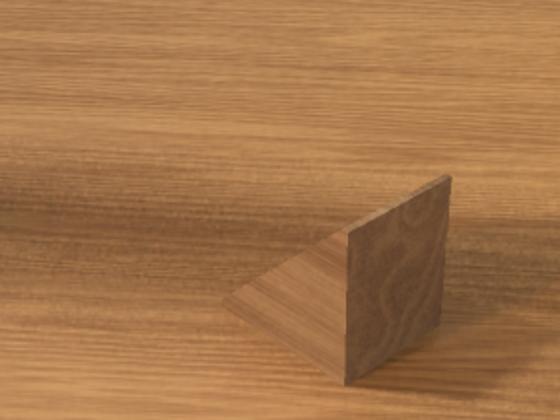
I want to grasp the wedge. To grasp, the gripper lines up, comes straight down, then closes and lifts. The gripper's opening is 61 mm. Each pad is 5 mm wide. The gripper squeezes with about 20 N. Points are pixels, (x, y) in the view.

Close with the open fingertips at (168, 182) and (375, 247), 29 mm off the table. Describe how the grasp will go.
A finger hits the wedge on the way in.
